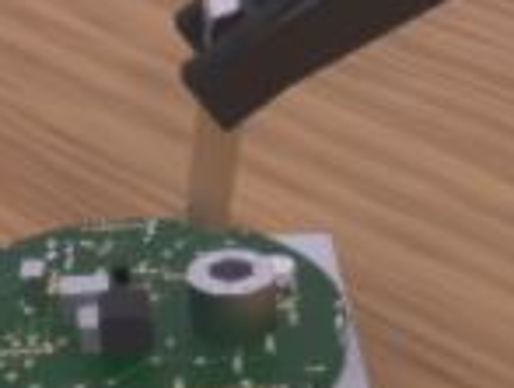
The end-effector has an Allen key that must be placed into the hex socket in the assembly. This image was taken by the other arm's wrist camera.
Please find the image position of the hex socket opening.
(231, 269)

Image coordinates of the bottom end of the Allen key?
(204, 223)

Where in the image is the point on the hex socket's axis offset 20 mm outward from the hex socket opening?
(226, 174)

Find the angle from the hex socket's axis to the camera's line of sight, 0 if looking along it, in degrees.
60.3°

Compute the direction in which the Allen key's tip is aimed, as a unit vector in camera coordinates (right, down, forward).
[-0.24, 0.75, 0.61]

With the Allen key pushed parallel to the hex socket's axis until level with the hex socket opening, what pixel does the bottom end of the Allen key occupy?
(207, 265)

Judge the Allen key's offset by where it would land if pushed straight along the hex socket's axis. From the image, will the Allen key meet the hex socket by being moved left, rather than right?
No

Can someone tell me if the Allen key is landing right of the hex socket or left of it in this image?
It's landing left of it.

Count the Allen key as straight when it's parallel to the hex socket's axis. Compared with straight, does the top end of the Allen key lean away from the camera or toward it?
toward

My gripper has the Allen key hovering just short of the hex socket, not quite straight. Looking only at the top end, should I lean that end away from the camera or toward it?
Away from the camera.

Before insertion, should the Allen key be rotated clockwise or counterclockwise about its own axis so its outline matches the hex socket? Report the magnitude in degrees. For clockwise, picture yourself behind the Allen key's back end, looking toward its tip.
Can't tell exactly from this view: somewhere between 15.0° clockwise and 18.0° counterclockwise. A closer look or another angle would help.

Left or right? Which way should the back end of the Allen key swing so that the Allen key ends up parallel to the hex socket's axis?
left

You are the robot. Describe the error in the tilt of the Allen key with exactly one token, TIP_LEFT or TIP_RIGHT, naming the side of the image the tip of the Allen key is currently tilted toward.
TIP_LEFT
